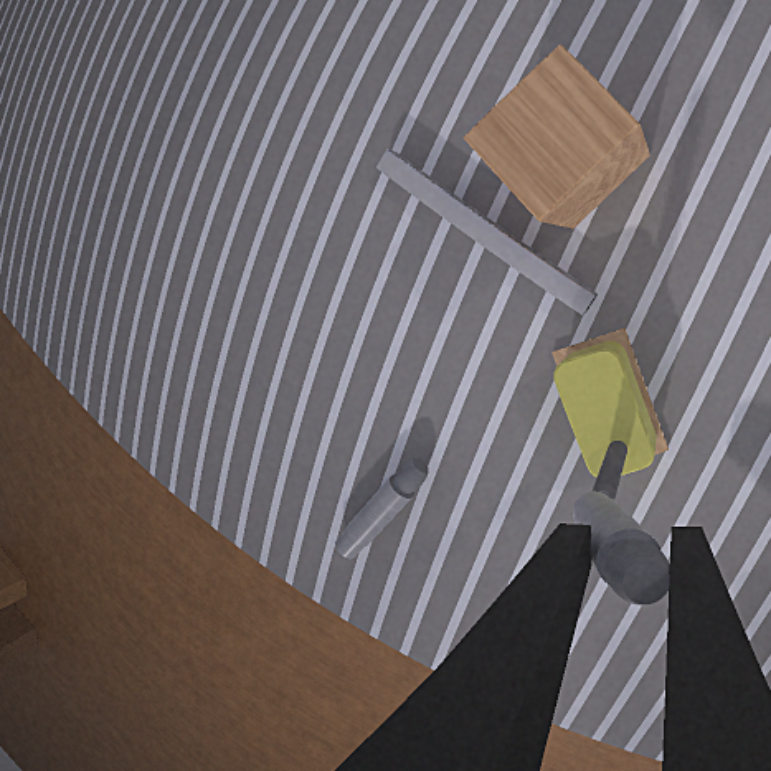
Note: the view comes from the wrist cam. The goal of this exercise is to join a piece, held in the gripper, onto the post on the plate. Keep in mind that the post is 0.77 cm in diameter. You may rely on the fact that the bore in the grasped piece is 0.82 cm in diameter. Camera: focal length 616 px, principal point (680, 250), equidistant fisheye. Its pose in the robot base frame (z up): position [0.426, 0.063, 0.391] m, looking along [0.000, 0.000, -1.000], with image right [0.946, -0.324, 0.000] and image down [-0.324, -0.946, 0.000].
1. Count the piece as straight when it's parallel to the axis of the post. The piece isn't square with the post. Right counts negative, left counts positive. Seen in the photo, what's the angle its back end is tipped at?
-11°

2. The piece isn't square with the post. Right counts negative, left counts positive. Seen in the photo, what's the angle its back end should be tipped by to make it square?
11°

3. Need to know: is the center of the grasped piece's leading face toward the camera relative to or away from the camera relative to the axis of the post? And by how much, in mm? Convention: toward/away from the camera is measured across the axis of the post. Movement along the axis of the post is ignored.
toward, 0.5 mm

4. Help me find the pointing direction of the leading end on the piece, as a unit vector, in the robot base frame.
[-0.33, -0.12, -0.94]

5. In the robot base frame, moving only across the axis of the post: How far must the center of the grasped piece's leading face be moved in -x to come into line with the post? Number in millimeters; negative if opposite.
-0.7

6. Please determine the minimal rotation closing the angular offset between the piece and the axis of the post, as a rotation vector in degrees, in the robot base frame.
[7, -19, 0]

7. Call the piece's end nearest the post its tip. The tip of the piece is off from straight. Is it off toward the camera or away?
away

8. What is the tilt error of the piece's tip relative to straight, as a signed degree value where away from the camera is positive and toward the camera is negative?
+17°

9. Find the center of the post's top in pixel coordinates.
(603, 496)

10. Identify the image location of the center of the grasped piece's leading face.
(593, 511)

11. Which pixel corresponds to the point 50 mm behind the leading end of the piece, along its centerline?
(625, 554)

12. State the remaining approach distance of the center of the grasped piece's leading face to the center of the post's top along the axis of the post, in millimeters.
14.5 mm

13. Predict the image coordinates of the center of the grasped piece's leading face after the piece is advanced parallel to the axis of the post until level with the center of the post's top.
(599, 493)

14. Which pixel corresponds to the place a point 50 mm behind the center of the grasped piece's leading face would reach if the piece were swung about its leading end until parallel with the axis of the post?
(564, 600)

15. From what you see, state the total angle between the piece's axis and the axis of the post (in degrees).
20°
